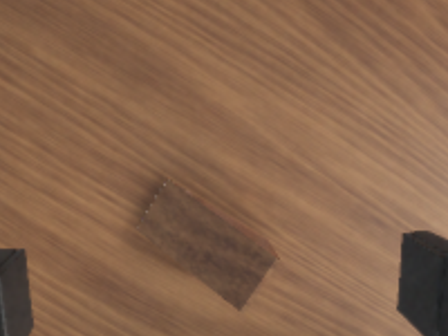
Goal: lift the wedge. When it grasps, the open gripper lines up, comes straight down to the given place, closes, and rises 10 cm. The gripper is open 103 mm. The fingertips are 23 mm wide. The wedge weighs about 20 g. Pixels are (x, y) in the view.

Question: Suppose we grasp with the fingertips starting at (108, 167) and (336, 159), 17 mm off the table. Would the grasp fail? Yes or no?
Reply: Yes
